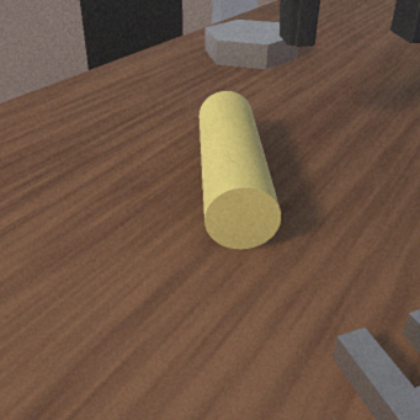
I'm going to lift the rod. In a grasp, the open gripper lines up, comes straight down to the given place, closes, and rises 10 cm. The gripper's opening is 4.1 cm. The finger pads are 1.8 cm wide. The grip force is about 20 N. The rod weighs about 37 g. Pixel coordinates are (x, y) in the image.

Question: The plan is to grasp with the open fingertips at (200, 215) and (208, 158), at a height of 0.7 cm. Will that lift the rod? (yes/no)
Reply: no
